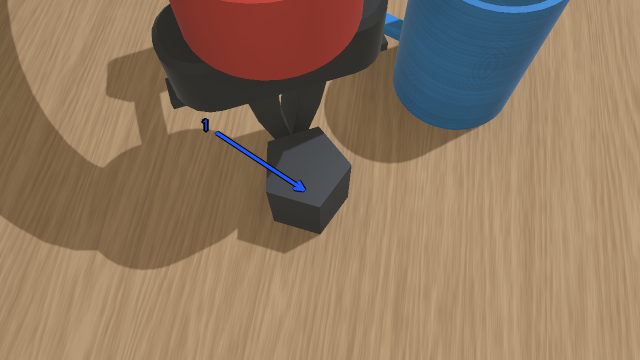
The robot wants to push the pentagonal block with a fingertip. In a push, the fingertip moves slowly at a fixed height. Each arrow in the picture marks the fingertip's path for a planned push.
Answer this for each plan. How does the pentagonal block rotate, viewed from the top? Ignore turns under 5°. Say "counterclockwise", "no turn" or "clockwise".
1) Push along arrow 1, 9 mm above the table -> no turn
